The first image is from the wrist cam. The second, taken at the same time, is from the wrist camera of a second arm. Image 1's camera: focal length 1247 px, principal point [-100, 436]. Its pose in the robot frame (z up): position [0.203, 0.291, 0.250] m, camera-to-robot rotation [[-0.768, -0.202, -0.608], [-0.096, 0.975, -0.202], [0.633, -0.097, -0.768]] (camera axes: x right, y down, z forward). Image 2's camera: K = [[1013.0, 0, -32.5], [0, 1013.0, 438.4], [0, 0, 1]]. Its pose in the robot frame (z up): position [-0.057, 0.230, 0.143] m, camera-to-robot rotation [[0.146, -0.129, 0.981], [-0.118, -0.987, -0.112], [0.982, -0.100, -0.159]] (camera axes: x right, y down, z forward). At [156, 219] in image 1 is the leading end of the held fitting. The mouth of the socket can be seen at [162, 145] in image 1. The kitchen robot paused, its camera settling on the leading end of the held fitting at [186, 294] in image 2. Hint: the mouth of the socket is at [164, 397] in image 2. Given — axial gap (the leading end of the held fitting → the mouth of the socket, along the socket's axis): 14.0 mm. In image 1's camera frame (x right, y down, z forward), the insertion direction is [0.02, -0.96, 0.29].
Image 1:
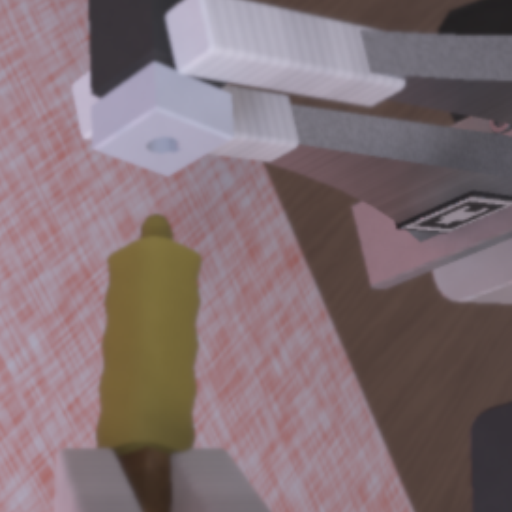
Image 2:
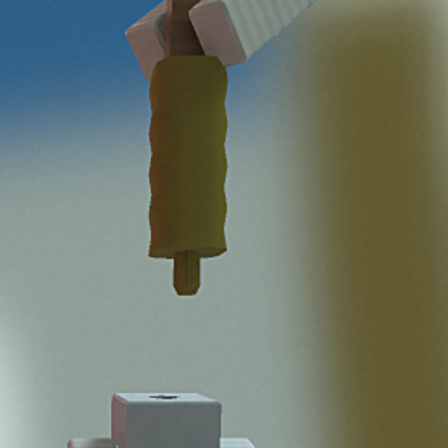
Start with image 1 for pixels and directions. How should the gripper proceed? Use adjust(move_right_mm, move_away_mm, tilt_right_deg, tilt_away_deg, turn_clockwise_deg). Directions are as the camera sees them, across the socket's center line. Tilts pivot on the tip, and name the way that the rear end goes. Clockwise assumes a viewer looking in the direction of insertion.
adjust(1.2, 6.5, 5, 5, 0)
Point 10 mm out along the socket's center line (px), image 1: [165, 213]
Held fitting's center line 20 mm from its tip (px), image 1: [148, 365]
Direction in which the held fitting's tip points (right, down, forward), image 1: [0.12, -0.93, 0.35]
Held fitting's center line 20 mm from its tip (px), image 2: [187, 152]
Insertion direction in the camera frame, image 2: [0.00, 0.99, 0.13]
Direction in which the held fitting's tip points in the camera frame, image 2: [0.00, 1.00, 0.01]
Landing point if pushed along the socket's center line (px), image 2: [183, 393]
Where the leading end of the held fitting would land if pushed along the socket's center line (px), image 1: [151, 120]

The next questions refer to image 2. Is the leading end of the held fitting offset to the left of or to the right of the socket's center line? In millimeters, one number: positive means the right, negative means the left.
3

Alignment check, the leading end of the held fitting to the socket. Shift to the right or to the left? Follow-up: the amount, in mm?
3 mm left
